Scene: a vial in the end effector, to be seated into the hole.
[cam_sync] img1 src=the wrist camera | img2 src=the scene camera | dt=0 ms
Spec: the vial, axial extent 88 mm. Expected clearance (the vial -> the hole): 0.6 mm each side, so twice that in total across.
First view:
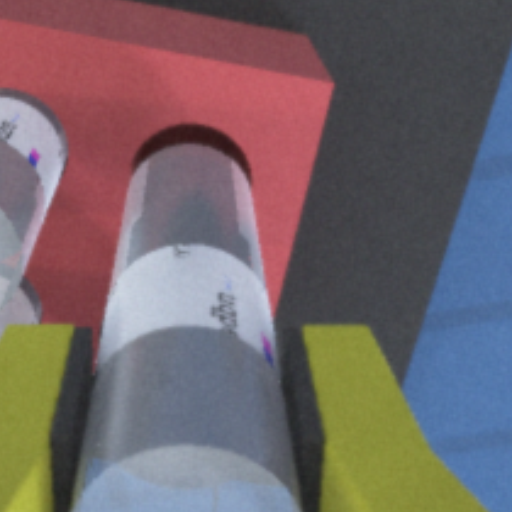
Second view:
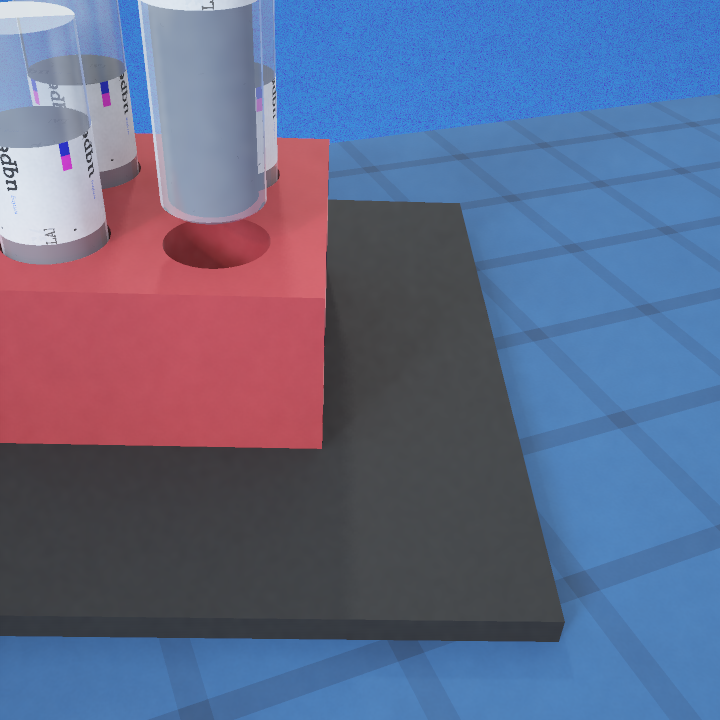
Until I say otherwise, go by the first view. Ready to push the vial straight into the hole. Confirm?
Yes. It's lined up and straight, so push it straight in.
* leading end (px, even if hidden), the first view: [189, 201]
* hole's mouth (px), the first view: [190, 182]
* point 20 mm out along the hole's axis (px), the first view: [190, 222]
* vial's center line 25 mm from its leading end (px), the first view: [188, 259]
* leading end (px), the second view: [214, 202]
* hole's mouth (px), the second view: [217, 241]
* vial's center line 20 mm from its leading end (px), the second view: [208, 115]
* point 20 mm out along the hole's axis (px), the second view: [211, 160]
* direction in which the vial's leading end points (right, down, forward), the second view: [-0.04, 0.80, 0.60]
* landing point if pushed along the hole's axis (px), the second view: [217, 241]
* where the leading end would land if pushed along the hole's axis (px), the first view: [189, 182]
